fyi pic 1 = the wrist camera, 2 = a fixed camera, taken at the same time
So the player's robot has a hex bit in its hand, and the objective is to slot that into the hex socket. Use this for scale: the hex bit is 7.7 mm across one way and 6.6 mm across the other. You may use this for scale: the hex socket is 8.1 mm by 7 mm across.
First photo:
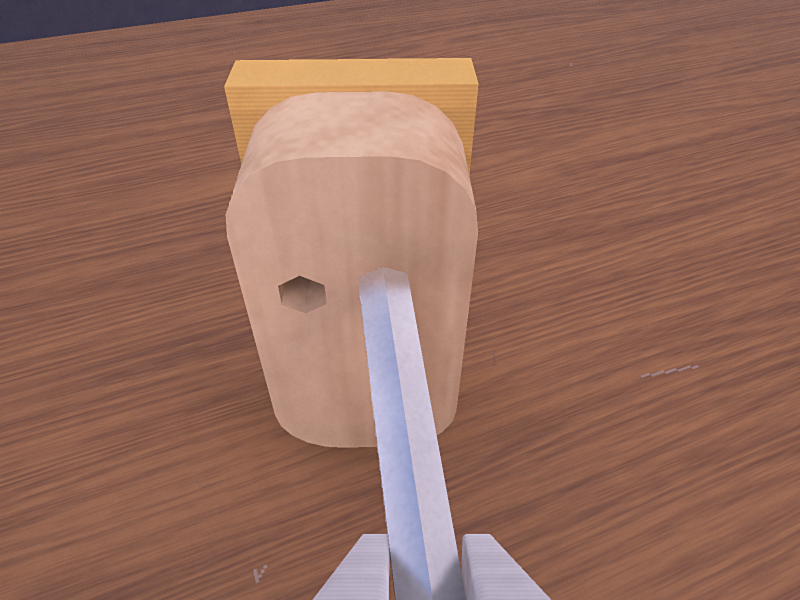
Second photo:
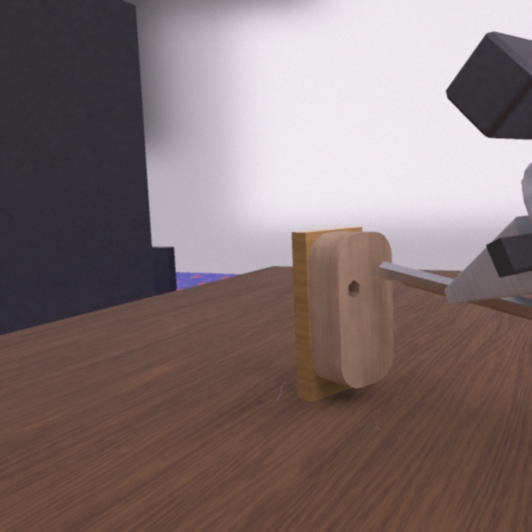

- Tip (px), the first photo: (382, 281)
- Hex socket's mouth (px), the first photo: (302, 295)
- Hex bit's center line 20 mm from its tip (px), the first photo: (402, 416)
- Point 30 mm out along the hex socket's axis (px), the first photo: (278, 476)
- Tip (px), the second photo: (381, 269)
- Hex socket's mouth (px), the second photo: (353, 289)
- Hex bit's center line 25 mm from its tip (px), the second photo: (434, 283)
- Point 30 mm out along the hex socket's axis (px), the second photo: (411, 296)
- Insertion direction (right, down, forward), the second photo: [-0.63, -0.06, 0.77]
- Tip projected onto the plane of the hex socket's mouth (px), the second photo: (372, 268)
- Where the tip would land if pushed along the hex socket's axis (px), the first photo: (382, 257)
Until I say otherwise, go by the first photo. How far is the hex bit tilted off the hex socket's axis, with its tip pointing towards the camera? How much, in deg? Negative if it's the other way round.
9
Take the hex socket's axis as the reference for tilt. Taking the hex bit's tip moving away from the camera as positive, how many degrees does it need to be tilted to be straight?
9°
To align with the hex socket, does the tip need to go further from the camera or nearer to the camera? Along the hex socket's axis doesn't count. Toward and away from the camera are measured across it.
Further
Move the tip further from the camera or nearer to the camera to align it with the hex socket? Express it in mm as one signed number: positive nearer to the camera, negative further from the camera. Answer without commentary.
-9
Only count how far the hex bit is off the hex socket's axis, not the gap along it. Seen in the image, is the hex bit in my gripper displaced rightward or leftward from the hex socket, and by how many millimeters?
Rightward, 11 mm
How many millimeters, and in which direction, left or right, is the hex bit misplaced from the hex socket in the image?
11 mm, right
